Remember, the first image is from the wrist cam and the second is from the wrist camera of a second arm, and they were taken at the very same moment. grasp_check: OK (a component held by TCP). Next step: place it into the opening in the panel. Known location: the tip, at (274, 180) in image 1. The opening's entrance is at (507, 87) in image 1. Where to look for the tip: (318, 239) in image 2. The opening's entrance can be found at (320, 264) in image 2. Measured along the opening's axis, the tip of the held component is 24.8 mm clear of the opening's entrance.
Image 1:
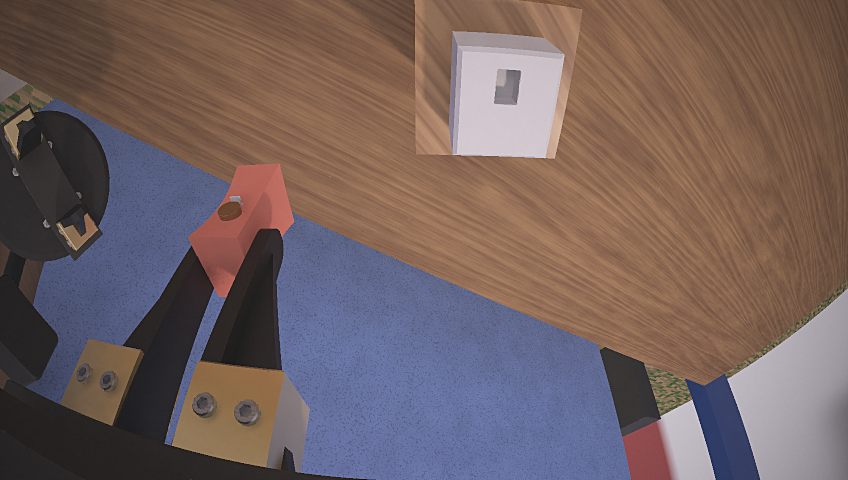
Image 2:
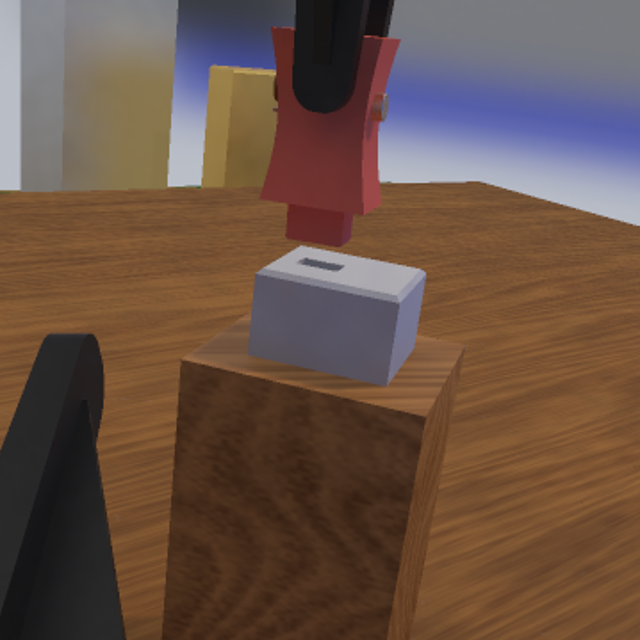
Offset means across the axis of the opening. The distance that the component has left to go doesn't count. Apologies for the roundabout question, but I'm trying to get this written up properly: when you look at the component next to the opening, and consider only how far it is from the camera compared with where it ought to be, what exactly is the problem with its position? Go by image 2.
It's too close to the camera
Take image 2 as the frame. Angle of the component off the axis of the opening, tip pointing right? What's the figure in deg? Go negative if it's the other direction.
1.7
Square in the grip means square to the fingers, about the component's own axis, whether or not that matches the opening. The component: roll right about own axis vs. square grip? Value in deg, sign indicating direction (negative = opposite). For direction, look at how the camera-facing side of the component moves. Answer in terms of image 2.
0.0
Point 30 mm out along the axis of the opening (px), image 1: (529, 127)
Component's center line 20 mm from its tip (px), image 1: (251, 221)
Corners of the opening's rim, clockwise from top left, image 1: (497, 69), (521, 70), (516, 105), (494, 103)
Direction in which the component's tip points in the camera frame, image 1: [0.01, -0.67, 0.75]
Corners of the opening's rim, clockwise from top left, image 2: (295, 263), (304, 257), (344, 265), (337, 271)
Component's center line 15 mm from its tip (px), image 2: (325, 162)
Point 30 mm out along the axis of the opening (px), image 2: (333, 157)
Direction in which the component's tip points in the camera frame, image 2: [-0.09, 0.93, 0.36]
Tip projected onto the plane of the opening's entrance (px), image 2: (303, 357)
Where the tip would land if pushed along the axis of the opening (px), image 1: (295, 141)
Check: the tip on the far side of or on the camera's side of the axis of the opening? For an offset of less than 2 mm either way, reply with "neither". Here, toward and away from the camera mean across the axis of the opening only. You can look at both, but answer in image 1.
Far side
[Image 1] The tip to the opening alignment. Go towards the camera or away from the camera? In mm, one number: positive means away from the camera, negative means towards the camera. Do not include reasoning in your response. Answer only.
-32.8
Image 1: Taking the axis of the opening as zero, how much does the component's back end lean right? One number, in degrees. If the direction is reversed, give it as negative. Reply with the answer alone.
-0.8
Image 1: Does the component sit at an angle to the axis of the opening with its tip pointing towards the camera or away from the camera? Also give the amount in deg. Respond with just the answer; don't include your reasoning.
1.5 degrees away
